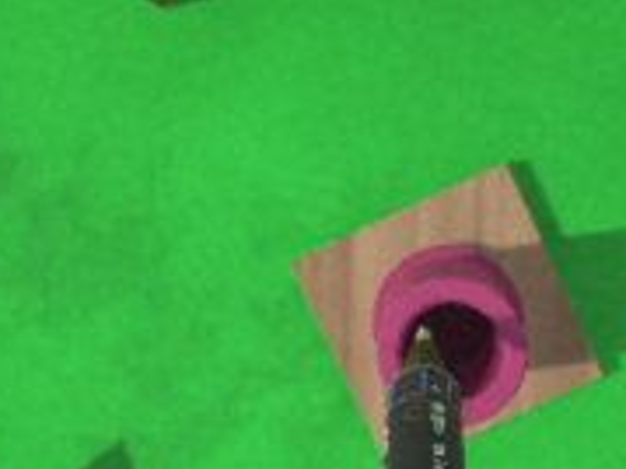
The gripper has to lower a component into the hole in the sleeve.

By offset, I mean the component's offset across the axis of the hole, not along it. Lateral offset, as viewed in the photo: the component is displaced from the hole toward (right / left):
Left
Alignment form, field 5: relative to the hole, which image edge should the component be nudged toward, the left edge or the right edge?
Right edge
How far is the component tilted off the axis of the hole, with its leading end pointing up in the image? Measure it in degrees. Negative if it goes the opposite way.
+18
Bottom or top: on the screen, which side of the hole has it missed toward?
top
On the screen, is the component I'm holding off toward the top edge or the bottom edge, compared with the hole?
top
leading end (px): (423, 330)
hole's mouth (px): (452, 353)
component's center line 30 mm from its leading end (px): (424, 443)
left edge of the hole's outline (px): (401, 353)
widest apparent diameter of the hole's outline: 102 px
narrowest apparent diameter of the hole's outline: 100 px
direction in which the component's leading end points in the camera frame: [0.01, -0.53, 0.85]
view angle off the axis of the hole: 8°
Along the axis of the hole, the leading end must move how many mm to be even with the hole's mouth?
Hard to tell from nearly end-on: probably 0 to 10 mm. A side view would settle it.
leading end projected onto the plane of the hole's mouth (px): (423, 326)
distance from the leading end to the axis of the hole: 5 mm
